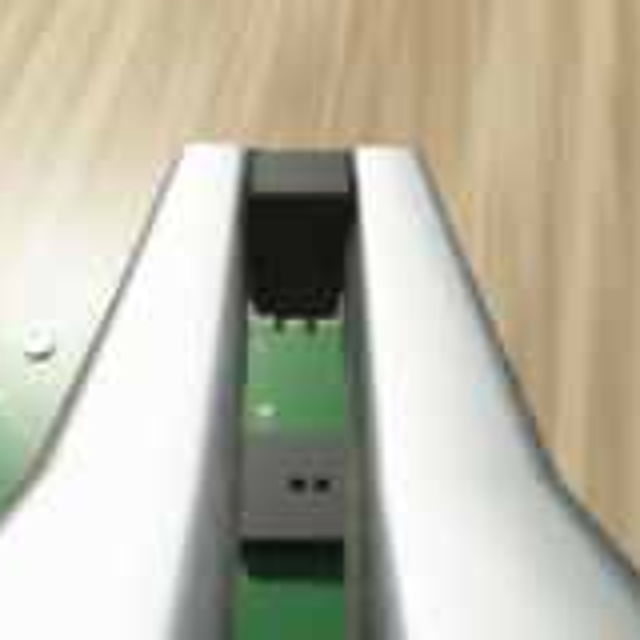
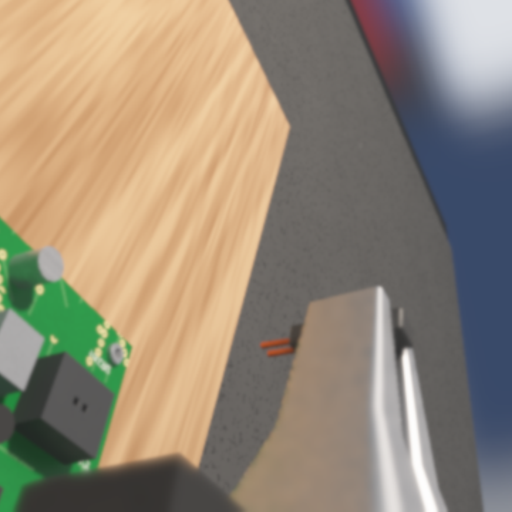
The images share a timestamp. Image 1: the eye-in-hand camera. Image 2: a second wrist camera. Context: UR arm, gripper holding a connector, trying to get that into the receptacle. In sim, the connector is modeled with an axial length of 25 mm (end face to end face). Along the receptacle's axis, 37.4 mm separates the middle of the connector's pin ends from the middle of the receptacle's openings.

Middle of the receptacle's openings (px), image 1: (310, 485)
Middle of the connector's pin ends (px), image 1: (294, 328)
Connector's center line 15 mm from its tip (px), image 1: (297, 245)
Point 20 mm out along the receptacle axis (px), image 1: (316, 420)
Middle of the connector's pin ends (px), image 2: (264, 350)
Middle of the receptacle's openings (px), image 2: (80, 405)
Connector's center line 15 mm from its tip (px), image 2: (348, 337)
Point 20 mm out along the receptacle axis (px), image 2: (178, 383)
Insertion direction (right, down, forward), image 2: [-0.94, 0.26, 0.23]
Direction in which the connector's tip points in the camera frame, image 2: [-0.93, 0.21, 0.29]
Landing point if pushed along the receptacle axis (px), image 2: (75, 392)
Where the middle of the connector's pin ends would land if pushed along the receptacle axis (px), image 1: (288, 474)

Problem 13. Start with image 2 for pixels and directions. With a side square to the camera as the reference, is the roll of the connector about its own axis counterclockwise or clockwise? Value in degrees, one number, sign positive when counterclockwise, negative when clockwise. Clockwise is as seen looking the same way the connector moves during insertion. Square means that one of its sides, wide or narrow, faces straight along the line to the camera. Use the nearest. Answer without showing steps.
-36

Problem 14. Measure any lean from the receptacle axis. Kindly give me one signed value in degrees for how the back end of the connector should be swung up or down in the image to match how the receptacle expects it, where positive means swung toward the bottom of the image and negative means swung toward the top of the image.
-3°

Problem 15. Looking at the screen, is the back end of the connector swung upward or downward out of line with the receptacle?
downward

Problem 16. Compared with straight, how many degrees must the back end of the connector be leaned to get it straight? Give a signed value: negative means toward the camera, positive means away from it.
+3°

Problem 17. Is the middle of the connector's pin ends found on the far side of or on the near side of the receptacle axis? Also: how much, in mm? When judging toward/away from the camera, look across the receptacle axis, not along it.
1.1 mm to the near side

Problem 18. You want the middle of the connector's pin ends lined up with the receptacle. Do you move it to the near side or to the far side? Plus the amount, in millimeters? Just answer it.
1.1 mm to the far side
